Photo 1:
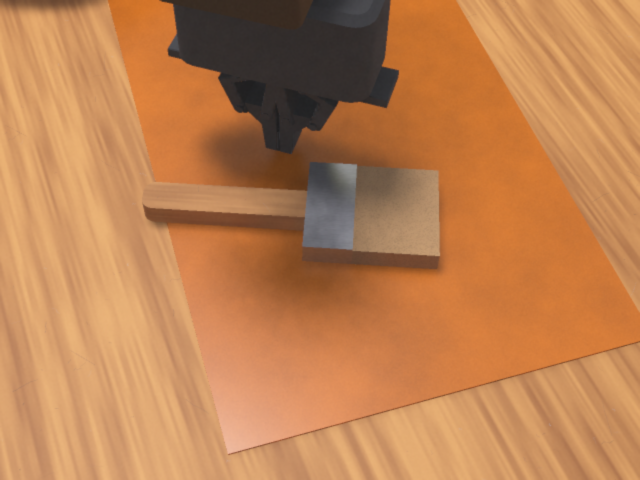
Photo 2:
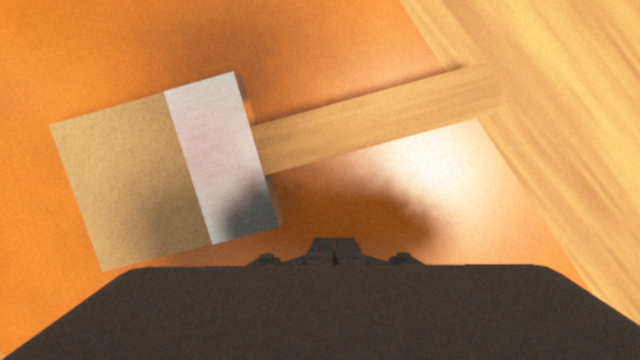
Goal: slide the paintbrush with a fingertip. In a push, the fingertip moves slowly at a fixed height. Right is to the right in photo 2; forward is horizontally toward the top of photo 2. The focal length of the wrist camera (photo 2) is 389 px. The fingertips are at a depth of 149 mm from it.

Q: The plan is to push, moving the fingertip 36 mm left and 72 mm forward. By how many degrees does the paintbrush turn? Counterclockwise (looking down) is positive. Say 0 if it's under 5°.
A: 32
